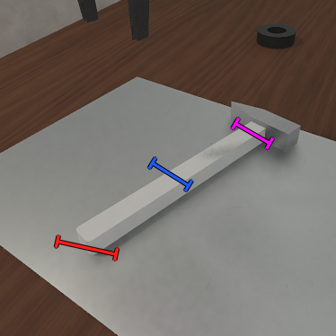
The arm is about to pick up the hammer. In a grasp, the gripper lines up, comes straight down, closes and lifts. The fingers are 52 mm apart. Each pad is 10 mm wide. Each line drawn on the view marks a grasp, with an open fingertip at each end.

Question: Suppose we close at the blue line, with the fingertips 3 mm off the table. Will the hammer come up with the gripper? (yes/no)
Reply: no
